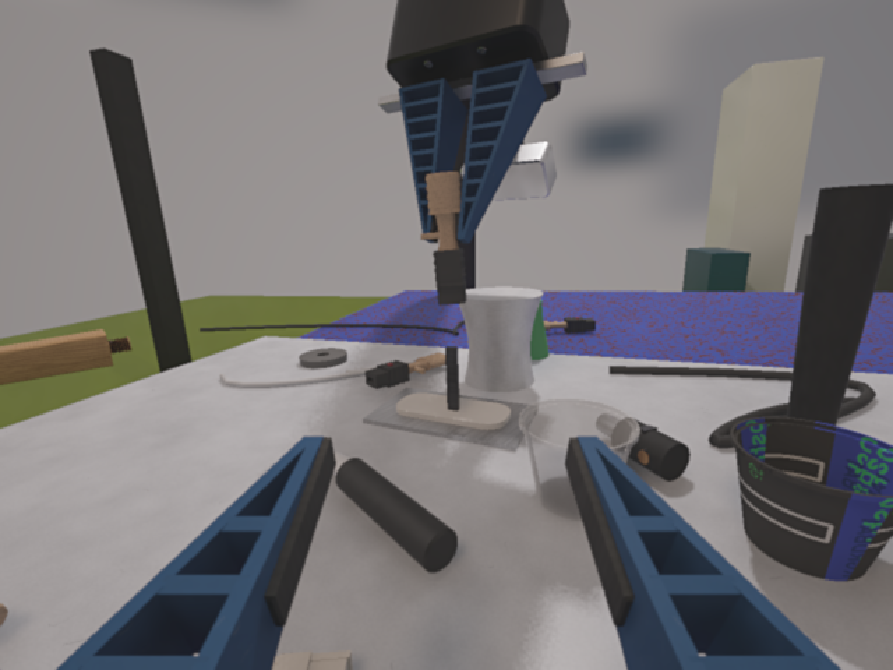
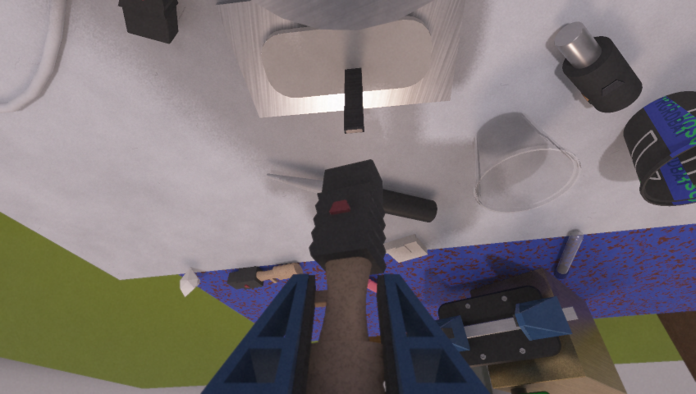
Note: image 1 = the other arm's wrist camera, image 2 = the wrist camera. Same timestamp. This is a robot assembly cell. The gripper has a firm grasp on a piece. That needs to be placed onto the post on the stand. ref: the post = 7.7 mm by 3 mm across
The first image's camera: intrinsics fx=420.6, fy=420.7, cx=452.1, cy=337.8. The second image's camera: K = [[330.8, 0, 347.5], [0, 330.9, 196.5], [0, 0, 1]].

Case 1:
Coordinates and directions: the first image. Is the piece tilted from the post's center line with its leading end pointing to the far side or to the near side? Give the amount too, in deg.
near side, 1.4°

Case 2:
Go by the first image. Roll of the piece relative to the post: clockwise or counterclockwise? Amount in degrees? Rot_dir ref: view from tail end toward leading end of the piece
counterclockwise, 15.0°

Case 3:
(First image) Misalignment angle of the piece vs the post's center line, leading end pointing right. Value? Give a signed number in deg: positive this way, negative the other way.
2.8

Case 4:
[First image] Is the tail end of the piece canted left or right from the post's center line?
left

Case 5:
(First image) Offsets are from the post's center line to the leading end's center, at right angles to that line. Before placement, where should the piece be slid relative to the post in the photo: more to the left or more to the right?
It should be slid more to the left.

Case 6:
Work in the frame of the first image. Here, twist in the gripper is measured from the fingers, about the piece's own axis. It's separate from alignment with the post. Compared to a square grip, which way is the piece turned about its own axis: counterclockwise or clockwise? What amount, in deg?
counterclockwise, 21.4°

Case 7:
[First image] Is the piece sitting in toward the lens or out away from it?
out

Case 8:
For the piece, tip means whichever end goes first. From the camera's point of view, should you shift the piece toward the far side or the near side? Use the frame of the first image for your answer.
The near side
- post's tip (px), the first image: x=451, y=346
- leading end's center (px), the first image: x=452, y=302
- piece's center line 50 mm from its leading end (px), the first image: x=446, y=217
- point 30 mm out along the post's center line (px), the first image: x=449, y=298
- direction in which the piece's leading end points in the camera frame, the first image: [0.08, 0.97, 0.23]
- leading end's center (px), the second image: x=353, y=175
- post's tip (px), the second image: x=354, y=131
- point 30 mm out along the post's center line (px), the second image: x=354, y=191
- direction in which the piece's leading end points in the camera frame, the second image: [0.06, -0.78, 0.62]
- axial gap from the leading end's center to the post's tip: 26.5 mm
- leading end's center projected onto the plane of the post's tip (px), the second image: x=353, y=123
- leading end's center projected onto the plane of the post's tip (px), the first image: x=454, y=344
